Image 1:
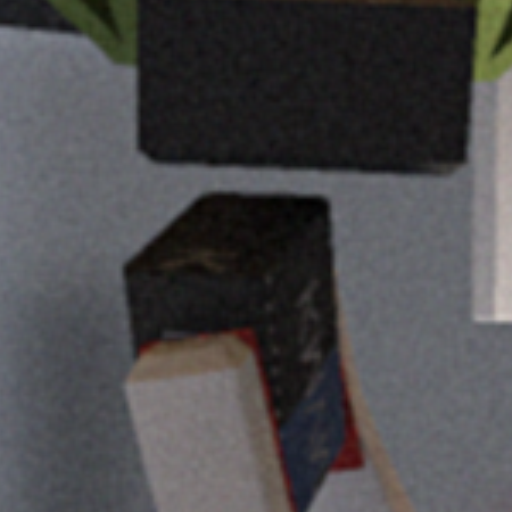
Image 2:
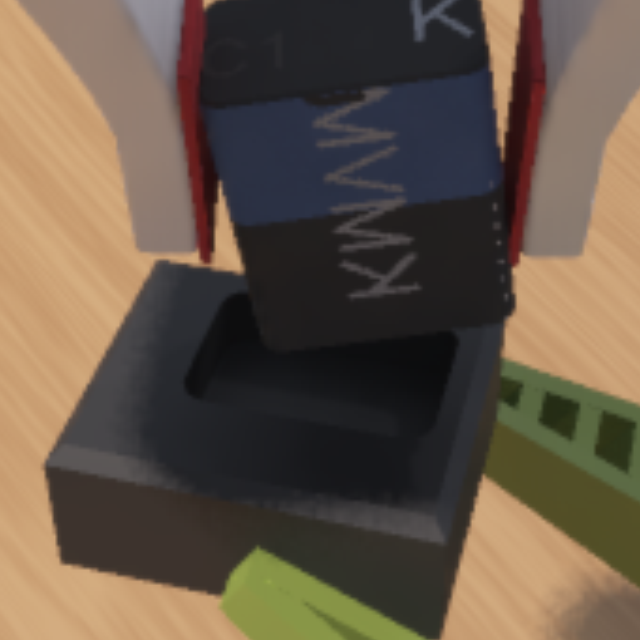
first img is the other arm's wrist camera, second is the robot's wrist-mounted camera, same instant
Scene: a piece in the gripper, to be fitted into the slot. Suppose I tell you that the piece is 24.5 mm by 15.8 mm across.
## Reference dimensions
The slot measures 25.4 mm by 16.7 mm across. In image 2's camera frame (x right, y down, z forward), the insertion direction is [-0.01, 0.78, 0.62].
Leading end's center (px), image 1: (231, 229)
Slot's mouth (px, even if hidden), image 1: (273, 143)
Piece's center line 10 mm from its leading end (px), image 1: (239, 316)
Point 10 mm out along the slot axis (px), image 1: (270, 235)
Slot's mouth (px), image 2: (323, 361)
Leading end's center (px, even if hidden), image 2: (385, 282)
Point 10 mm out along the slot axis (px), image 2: (322, 285)
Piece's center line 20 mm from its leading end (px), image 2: (357, 126)
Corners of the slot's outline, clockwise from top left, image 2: (228, 287), (463, 328), (429, 443), (175, 395)
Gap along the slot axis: 8.3 mm
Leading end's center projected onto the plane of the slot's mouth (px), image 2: (383, 344)
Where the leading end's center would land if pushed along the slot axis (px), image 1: (233, 150)
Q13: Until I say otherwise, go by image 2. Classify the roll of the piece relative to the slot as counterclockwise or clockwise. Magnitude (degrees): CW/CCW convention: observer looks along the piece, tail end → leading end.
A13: 16° counterclockwise
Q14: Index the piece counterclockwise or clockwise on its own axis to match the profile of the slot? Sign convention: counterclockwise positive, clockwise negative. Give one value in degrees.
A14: -16
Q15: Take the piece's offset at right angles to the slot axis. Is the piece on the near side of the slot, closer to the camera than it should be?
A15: No
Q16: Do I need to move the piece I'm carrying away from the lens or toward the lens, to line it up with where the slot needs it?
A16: I need to move it toward the lens.
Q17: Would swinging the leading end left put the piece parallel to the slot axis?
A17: Yes
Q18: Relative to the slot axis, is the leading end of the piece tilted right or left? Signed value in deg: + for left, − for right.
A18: -8
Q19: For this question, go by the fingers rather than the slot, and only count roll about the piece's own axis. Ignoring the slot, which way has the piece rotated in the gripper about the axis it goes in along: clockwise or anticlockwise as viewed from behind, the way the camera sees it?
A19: anticlockwise
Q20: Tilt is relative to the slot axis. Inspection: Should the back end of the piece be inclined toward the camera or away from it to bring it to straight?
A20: The back end should be inclined 4° away from the camera.
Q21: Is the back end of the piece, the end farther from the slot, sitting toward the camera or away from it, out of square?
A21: Toward the camera
